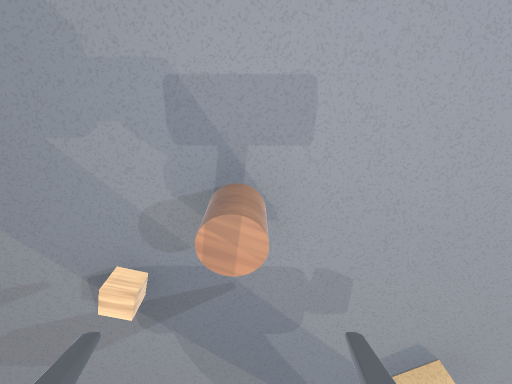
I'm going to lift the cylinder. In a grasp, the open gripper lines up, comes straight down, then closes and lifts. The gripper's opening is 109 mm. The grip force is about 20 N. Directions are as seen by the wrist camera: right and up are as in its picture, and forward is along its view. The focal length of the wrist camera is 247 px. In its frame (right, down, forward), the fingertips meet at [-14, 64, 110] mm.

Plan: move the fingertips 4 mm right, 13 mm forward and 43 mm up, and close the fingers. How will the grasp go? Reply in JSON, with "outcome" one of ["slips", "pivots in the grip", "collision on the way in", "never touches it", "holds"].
{"outcome": "holds"}

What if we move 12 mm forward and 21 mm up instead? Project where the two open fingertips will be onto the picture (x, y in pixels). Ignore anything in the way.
[115, 278] and [336, 278]
